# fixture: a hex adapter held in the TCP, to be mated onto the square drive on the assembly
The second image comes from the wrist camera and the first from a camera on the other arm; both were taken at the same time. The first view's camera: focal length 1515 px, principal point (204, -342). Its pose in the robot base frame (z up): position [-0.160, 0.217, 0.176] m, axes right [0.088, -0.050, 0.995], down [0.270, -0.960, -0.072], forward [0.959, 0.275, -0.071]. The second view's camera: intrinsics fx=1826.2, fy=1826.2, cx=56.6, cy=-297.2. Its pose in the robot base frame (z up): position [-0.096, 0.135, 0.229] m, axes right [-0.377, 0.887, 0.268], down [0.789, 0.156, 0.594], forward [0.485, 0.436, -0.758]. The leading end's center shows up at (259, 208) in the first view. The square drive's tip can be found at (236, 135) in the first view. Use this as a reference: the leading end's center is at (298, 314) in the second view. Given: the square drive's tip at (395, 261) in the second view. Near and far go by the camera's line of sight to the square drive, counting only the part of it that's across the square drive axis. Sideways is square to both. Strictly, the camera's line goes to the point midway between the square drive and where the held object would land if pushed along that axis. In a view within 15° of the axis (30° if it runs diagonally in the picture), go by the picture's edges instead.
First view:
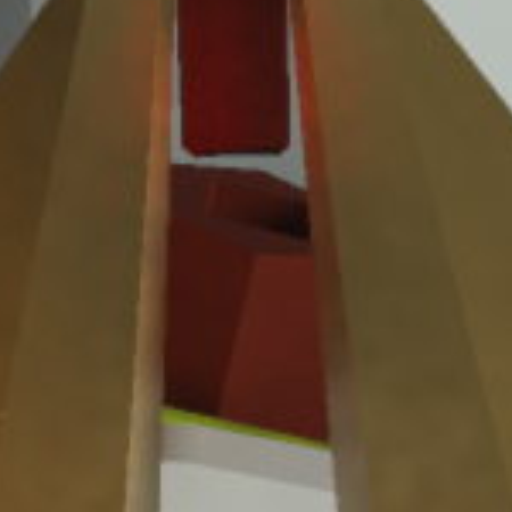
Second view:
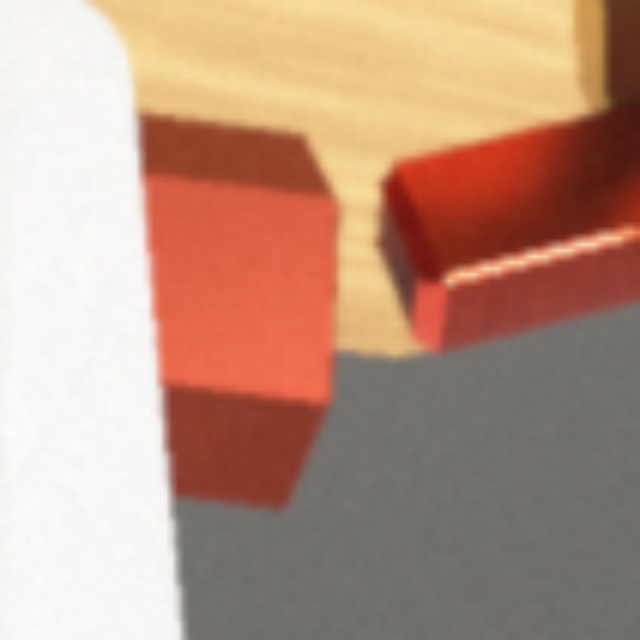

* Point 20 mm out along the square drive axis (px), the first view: (242, 332)
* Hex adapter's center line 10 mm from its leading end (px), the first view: (233, 316)
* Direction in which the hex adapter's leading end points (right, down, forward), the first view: [0.24, -0.97, 0.01]
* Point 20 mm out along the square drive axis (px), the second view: (100, 335)
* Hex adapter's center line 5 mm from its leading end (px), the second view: (222, 304)
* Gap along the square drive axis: 0.73 cm
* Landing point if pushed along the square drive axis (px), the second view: (406, 287)
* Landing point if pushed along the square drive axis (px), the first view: (257, 135)
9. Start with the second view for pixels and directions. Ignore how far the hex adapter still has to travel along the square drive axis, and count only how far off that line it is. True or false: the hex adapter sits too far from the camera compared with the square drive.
False
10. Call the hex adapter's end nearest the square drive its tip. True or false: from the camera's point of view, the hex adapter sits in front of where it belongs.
True
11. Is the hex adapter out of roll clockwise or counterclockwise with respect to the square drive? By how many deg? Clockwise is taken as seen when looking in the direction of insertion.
5 degrees counterclockwise
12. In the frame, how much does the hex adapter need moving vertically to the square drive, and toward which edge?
1.7 mm, toward the top edge
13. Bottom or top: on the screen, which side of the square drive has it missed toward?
bottom
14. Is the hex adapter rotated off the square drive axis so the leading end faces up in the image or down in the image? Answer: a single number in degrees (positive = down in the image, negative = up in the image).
20
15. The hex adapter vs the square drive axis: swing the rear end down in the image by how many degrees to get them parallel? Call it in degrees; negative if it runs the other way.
20
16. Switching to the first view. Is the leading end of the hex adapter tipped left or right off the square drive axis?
Right
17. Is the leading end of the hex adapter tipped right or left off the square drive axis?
Right
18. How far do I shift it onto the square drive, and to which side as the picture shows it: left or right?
1.9 mm to the left
